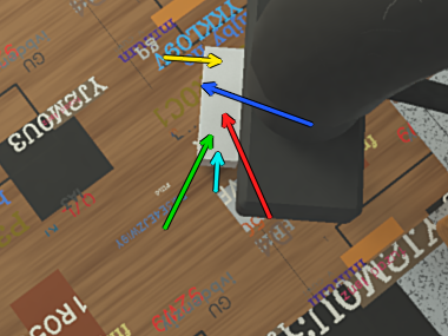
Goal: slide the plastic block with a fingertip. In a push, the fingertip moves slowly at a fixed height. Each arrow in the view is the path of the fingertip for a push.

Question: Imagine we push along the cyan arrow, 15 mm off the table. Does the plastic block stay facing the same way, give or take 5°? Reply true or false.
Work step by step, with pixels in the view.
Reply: The push goes from (215, 190) to (217, 154).
In the view, it goes mostly up.
The center of mass is at (220, 107).
The push's line passes through the center of mass.
Pushing up, through the center of mass, slides it with almost no turn.
Answer: true
